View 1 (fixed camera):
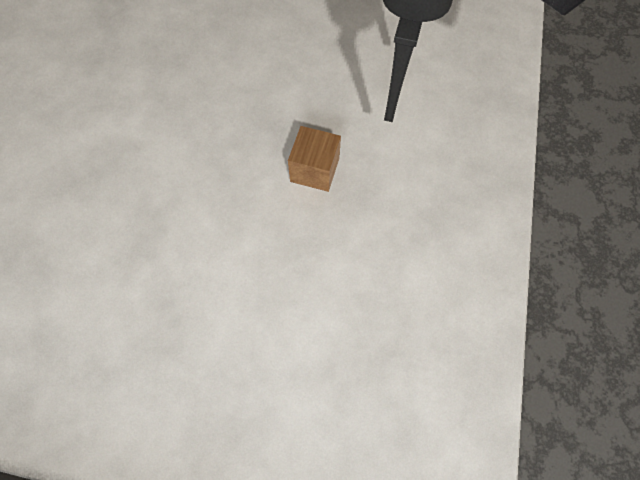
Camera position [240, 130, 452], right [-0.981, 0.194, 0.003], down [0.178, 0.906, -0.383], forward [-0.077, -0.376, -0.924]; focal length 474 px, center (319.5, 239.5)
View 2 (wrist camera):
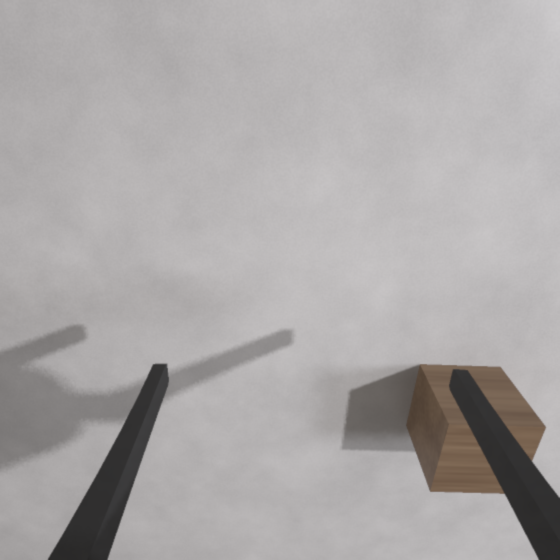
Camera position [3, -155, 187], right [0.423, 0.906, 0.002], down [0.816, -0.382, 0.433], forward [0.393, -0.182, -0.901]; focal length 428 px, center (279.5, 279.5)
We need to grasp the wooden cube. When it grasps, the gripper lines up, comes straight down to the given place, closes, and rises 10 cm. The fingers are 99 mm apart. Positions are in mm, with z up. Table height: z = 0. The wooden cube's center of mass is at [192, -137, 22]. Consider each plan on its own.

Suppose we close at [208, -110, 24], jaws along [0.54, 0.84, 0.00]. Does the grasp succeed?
No

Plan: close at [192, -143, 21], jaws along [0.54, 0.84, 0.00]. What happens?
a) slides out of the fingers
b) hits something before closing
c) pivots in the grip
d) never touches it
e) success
e

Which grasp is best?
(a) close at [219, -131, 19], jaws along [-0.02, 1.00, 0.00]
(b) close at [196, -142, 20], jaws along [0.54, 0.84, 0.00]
(b)

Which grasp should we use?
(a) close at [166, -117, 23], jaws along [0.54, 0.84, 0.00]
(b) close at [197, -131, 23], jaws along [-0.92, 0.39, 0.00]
(b)

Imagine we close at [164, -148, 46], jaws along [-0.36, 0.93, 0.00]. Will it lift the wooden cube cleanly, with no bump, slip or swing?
No

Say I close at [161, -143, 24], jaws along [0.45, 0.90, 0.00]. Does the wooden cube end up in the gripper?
No

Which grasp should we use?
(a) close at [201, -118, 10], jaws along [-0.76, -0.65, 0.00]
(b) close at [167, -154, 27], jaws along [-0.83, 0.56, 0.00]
(a)

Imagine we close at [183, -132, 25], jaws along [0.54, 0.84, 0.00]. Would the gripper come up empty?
No.

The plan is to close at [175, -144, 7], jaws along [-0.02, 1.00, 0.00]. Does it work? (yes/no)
no
